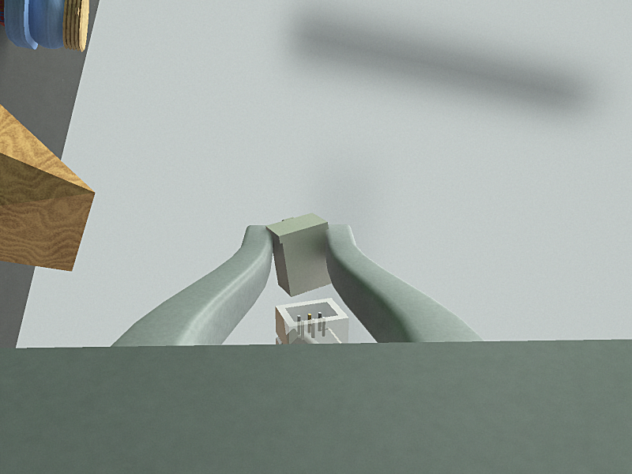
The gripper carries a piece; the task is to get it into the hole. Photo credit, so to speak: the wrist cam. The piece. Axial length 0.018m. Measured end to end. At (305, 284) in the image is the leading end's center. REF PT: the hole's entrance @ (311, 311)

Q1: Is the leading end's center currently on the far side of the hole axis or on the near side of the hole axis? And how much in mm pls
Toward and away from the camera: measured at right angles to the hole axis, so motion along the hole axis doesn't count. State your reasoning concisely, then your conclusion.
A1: Leading end at (305, 284), hole at (311, 311)
Gap along the axis ≈ 7.2 mm
Pushed straight in, it lands at (304, 309)
Its miss has a component of 2.5 px to the far side
Scale that way ≈ 1.65 px/mm
Offset = 2.5 / 1.65 = 1.5 mm
So: Far side, 1.5 mm

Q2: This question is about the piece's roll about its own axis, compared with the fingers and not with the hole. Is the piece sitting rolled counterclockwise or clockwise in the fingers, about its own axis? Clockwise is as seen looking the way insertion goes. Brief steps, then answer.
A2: Across its leading end, its midline runs from (284, 291) to (324, 278)
Square in the fingers, that would run from (282, 287) to (327, 282)
So it's rolled about 24° counterclockwise
So: Counterclockwise

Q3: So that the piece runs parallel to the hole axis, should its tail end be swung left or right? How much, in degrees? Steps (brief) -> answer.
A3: Leading end at (305, 284)
10 mm back along its center line: (300, 250)
If it were straight, that would be at (305, 249)
The difference has a component of 4.9 px left
At about 3.84 px/mm, that's 4.9 / 3.84 = 1.3 mm
Its tail end leans asin(1.3 / 10) = 7° that way, so its leading end points right
So: Right, 7°

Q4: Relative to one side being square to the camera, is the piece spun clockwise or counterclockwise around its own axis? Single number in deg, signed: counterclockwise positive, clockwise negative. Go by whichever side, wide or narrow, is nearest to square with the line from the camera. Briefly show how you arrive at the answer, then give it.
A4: Across its leading end, its midline runs from (284, 291) to (324, 278)
Square to the camera, that would run from (282, 287) to (327, 281)
So it's rolled about 21° counterclockwise
So: 21

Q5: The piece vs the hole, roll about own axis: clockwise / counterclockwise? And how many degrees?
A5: Counterclockwise, 6°

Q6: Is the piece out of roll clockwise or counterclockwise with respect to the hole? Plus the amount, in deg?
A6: Counterclockwise, 6°

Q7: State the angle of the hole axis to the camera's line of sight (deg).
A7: 64°
